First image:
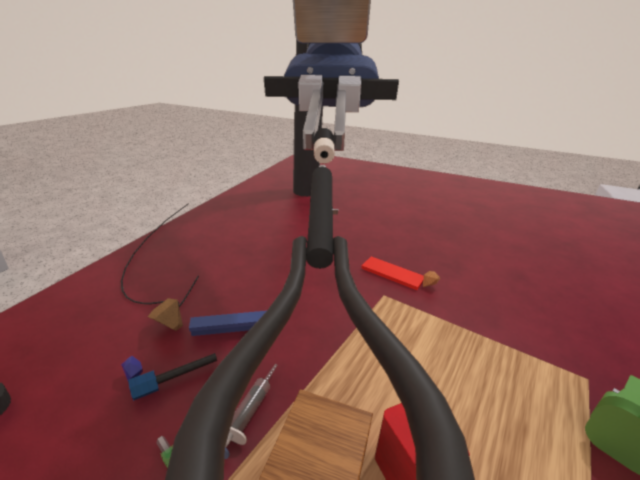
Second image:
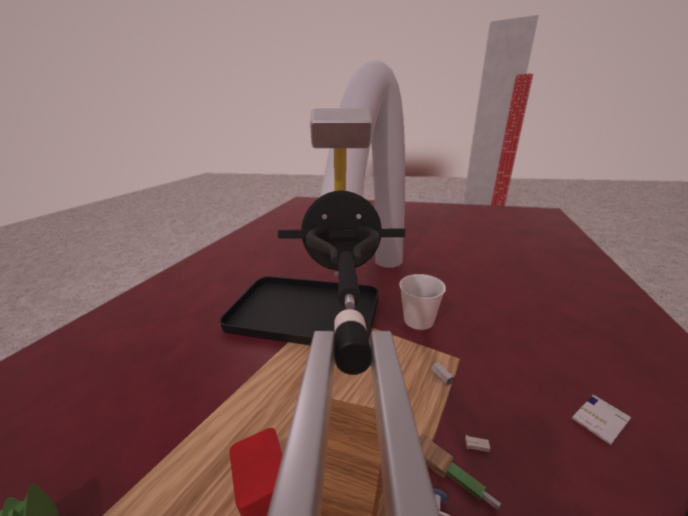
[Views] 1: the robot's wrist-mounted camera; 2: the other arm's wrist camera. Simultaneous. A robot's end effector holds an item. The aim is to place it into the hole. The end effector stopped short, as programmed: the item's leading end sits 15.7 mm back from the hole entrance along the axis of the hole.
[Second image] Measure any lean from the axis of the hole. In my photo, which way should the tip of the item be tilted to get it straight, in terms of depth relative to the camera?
Toward the camera

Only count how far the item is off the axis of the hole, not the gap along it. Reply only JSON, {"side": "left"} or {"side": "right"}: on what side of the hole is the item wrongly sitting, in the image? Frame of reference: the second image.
{"side": "right"}

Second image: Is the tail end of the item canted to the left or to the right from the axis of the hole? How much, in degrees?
Right, 1°
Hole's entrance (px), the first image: (324, 154)
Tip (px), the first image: (322, 168)
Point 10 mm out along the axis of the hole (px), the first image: (324, 163)
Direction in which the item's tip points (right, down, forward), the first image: [0.02, -0.62, 0.78]
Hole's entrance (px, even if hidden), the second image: (349, 322)
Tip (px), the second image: (350, 306)
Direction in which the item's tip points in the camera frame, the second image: [0.01, 0.30, -0.95]
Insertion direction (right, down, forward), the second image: [0.03, 0.26, -0.96]
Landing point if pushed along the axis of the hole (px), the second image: (352, 322)
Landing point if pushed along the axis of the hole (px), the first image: (322, 154)

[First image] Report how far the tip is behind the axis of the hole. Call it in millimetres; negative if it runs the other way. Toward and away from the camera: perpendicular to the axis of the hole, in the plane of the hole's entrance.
0
